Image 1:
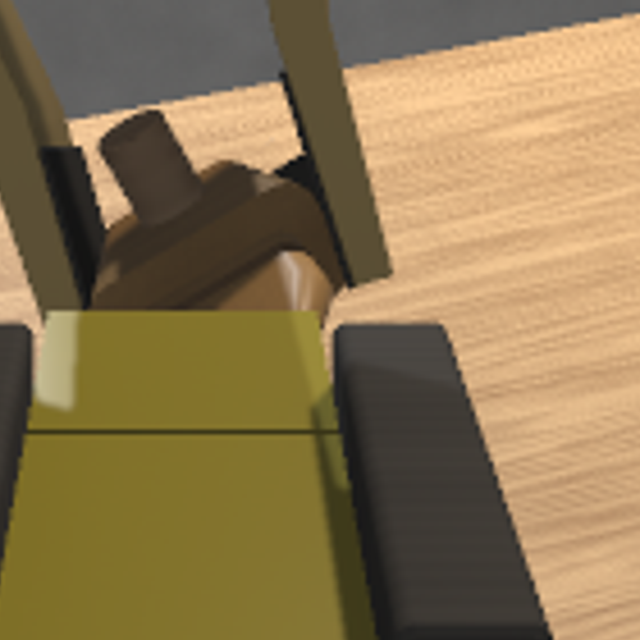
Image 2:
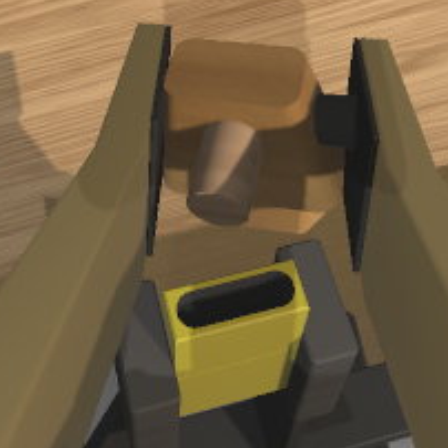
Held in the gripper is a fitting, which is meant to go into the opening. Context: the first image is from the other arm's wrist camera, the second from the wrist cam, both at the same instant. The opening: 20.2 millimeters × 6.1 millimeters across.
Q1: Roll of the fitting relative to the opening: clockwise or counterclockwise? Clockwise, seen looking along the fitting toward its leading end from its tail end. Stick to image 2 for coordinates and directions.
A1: clockwise

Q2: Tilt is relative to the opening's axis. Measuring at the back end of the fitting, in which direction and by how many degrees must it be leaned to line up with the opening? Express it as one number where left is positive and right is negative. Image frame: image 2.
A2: -11.5°

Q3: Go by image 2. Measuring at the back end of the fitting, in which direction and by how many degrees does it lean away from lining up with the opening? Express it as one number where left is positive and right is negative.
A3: +11.5°

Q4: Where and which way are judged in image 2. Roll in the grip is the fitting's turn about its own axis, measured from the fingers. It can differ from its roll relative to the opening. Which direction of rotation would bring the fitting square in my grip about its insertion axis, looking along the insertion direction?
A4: Counterclockwise

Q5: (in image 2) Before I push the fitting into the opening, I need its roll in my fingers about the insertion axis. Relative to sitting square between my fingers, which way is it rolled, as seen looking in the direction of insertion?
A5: Clockwise

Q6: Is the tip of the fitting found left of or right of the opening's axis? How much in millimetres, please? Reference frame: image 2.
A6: 3.1 mm right

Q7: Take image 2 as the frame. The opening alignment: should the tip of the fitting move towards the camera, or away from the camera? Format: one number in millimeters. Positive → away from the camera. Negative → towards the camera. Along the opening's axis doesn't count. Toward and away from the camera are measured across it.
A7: -9.5

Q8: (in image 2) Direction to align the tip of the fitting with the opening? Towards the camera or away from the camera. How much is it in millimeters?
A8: 9.5 mm towards

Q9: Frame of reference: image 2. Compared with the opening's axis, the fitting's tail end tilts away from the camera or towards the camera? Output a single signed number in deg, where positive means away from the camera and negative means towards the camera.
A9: 1.7

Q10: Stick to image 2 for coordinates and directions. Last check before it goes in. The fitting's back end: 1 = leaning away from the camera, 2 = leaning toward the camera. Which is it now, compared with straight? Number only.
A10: 1
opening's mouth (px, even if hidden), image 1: (182,354)
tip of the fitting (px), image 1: (255,358)
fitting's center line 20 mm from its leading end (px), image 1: (215,283)
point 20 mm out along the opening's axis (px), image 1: (182,249)
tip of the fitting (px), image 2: (268,217)
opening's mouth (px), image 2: (235,298)
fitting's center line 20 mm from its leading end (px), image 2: (252,150)
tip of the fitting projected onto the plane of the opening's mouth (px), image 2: (262,248)
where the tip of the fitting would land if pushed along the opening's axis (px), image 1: (262,428)

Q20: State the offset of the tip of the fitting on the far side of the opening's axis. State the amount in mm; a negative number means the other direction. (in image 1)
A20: 7.5

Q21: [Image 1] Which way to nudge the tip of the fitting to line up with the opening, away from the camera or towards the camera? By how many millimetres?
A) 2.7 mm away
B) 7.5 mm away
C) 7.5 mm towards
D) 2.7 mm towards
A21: C
